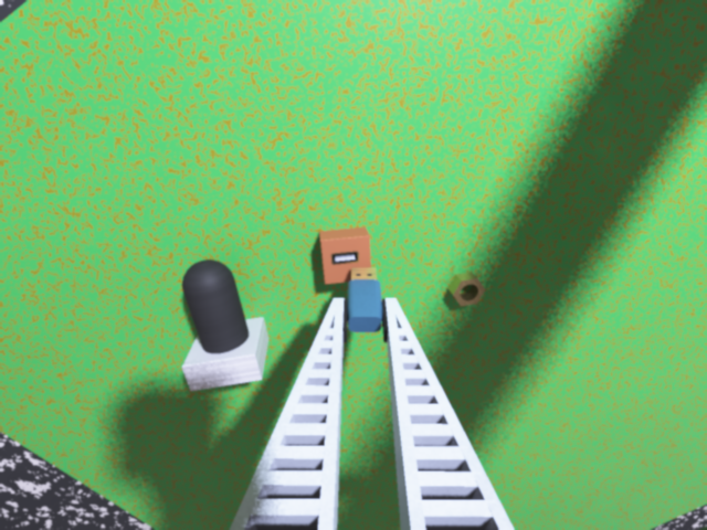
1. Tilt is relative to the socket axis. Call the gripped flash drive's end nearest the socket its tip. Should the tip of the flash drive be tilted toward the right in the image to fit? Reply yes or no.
no

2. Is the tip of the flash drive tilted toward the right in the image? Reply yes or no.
yes

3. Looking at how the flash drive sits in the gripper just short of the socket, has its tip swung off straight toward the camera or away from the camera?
Its tip has swung 11° toward the camera.

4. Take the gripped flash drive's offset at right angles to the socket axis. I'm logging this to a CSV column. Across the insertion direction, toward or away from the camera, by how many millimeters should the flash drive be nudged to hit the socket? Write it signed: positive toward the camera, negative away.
8

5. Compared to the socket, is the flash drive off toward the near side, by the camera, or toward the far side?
Toward the far side, 8 mm.

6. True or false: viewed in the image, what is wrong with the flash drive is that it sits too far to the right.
True

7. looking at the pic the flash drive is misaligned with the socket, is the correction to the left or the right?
to the left
